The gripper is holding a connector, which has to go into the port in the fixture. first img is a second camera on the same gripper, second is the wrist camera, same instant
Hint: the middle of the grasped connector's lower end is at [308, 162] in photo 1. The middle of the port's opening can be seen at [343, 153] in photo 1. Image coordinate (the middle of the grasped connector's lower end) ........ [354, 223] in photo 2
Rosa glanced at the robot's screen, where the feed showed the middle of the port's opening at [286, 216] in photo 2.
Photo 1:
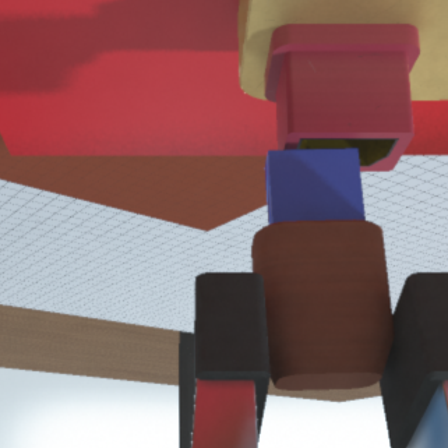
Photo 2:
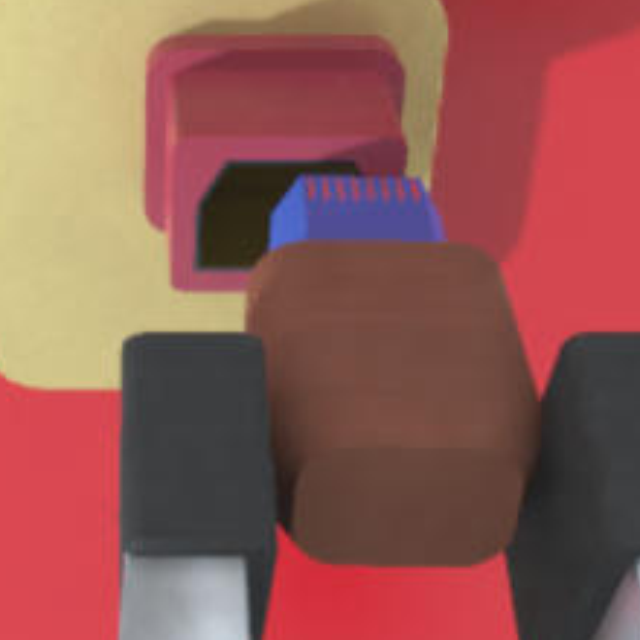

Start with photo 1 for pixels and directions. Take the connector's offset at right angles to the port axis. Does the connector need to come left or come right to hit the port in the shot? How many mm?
Right, 5.7 mm
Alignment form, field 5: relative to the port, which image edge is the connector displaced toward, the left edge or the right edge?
Left edge
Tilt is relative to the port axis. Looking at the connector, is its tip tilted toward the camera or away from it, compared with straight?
away
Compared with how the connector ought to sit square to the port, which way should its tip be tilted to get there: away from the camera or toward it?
Toward it
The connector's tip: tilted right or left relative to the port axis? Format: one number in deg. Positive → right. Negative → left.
-2
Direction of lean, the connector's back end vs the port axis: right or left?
Right
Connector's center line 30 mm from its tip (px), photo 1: [323, 334]
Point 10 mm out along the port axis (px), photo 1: [346, 209]
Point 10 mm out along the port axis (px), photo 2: [297, 272]
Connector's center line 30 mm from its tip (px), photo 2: [393, 440]
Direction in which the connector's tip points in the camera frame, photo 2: [0.03, -0.60, 0.80]
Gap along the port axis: 0.16 cm
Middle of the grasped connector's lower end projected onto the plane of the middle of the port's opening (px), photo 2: [352, 214]
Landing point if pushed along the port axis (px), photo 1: [308, 153]
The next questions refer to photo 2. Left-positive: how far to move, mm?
5.7 mm
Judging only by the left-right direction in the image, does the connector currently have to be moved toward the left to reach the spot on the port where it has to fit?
Yes
